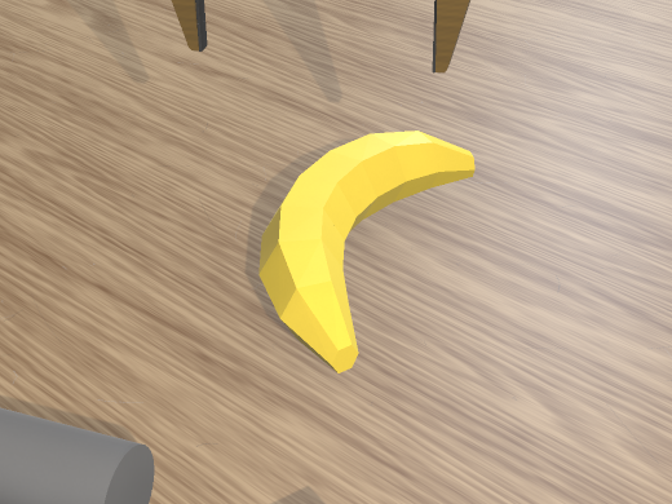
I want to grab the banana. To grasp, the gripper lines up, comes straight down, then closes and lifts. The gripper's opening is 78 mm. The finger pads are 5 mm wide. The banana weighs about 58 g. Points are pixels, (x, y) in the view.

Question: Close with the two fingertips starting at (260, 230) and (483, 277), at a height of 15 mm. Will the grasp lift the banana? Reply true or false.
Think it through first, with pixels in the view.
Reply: Way in: clear.
The fingers overlap it by 10 mm from their tips.
They meet a corner or a slope.
That's too steep for friction to hold.
Answer: false
